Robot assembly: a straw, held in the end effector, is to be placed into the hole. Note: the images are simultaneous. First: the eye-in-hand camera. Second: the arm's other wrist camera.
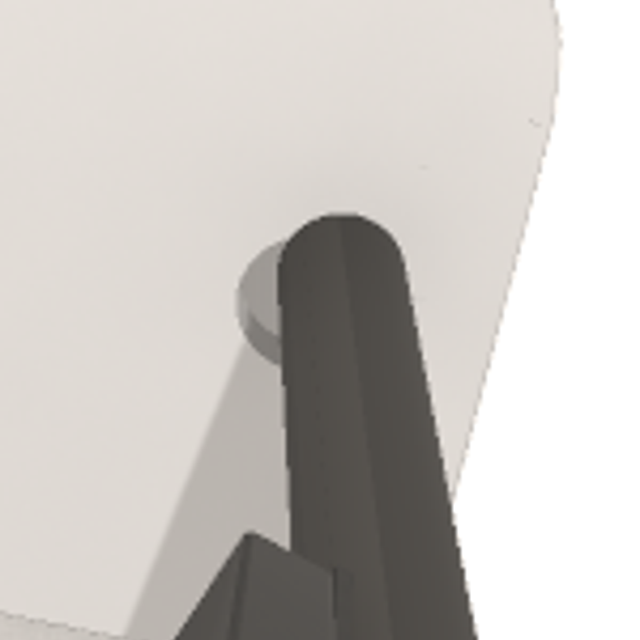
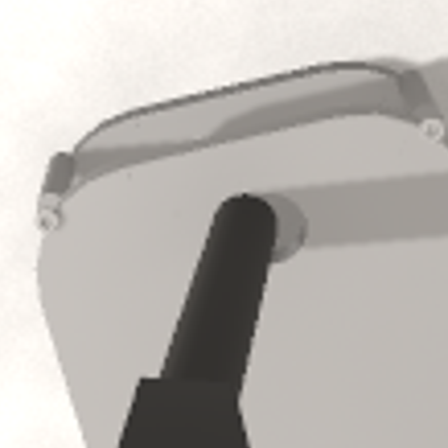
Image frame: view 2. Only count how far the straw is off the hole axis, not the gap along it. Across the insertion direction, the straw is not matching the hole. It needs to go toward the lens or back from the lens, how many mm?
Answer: Back from the lens, 1 mm.
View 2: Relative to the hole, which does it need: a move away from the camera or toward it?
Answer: away
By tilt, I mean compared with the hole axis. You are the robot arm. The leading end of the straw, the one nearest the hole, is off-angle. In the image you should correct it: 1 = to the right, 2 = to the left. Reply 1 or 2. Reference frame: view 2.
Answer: 2
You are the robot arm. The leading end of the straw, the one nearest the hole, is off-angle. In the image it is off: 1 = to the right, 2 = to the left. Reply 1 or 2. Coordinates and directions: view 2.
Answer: 1
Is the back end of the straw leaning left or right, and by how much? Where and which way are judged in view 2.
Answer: Left, 6.4°
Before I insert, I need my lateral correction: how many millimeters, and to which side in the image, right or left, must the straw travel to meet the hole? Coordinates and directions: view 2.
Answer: 4 mm, right
